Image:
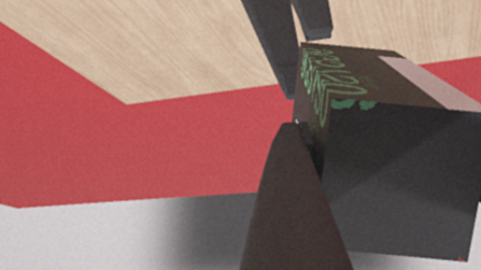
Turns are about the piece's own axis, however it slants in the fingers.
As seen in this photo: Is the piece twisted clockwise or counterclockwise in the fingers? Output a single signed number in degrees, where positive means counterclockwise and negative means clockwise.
-6
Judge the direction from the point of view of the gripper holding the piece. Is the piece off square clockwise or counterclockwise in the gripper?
clockwise
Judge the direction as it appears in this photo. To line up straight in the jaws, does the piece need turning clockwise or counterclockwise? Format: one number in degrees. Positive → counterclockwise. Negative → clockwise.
6
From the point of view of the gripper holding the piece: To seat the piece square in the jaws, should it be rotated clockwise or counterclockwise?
counterclockwise
